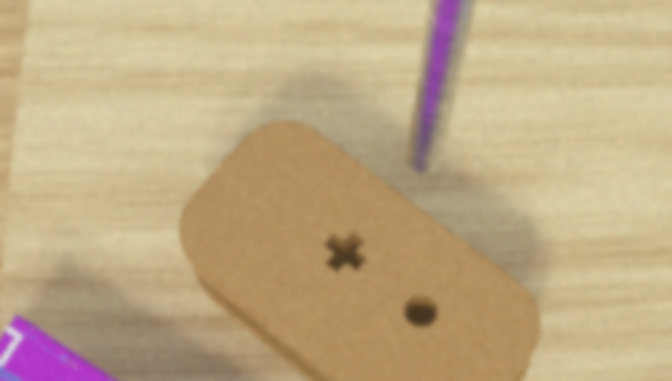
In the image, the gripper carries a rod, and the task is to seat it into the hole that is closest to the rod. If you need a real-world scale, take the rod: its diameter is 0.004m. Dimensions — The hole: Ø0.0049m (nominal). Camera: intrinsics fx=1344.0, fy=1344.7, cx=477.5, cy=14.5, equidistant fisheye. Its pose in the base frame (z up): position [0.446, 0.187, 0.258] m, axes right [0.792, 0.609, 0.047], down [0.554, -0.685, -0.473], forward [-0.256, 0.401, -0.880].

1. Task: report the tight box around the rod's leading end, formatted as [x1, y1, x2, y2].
[406, 140, 442, 174]
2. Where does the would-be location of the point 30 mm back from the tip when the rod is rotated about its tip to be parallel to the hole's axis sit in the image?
(428, 30)
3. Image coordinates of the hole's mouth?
(420, 310)
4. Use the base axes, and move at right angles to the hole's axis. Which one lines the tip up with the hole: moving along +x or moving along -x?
+x
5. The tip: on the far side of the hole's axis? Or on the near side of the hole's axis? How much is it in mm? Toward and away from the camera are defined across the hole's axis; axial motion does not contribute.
far side, 2.4 mm
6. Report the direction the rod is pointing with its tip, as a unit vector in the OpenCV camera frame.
[-0.10, 0.47, 0.88]
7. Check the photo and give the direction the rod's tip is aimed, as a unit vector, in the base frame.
[-0.05, -0.04, -1.00]
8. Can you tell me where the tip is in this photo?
(424, 157)
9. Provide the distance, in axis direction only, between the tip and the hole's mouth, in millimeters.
53.4 mm
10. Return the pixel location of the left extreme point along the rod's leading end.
(406, 156)
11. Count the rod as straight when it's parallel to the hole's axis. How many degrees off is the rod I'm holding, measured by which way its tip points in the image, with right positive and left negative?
-3°
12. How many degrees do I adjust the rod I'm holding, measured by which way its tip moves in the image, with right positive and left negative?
3°
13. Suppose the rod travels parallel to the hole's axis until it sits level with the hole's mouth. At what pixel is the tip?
(420, 294)
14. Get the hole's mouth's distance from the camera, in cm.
19.7 cm
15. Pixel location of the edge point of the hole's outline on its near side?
(420, 326)
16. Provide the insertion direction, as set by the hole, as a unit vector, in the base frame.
[0.00, 0.00, -1.00]
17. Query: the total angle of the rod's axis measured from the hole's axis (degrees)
3°
